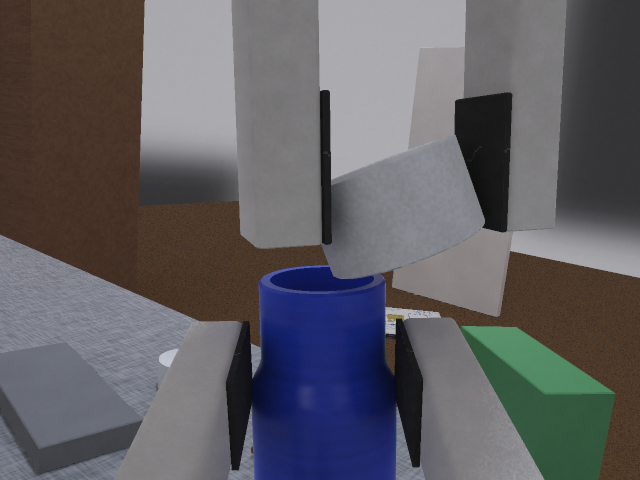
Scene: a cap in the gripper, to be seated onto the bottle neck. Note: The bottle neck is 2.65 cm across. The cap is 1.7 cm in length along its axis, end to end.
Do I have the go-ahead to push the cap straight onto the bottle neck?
No. Swing the cap's back end 20° right, pivoting on its leading end. Shift the cap 17.2 mm left and 4.6 mm farther from the camera. Then push it straight on.
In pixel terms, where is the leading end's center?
x=407, y=247
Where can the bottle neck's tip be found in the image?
x=322, y=278
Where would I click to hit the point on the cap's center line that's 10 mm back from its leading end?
x=389, y=200
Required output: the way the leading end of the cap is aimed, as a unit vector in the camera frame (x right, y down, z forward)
[0.36, 0.92, 0.13]
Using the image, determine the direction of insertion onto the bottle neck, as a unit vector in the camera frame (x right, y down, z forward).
[0.02, 0.99, 0.17]
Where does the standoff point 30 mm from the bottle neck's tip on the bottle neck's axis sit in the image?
x=319, y=132
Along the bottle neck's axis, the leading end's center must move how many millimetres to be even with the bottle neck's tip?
7.3 mm
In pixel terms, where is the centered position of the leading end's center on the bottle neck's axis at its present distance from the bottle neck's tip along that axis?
x=321, y=243
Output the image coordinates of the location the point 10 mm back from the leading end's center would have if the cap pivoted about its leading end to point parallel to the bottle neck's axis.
x=407, y=196
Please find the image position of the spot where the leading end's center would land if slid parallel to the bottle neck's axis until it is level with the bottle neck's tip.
x=406, y=283
